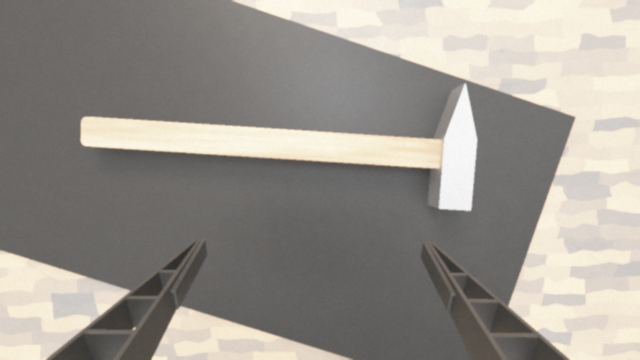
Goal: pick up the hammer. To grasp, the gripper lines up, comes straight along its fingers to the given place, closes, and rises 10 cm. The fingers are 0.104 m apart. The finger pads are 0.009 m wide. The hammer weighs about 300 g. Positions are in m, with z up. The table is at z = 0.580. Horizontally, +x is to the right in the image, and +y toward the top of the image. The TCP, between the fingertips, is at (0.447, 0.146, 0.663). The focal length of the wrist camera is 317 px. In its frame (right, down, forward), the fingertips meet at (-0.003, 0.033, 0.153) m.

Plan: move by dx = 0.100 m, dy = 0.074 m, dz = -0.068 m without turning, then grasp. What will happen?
It's held firmly, and lifts cleanly.
